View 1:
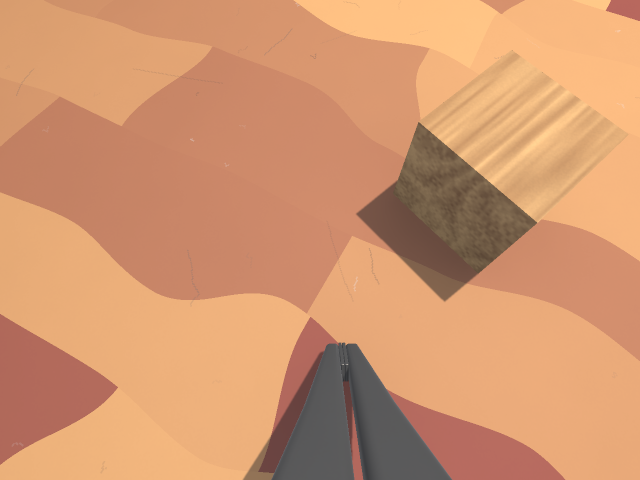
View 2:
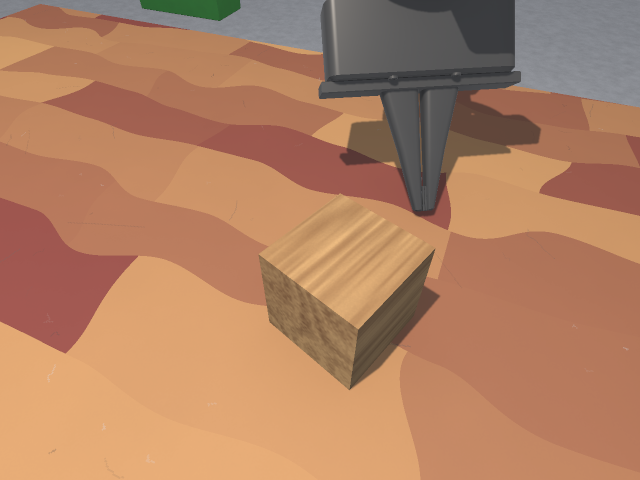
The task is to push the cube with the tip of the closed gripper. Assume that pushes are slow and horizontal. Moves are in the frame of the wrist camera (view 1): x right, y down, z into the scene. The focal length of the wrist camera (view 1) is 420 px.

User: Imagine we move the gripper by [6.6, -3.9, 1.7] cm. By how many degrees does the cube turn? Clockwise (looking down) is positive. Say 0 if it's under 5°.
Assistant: -29
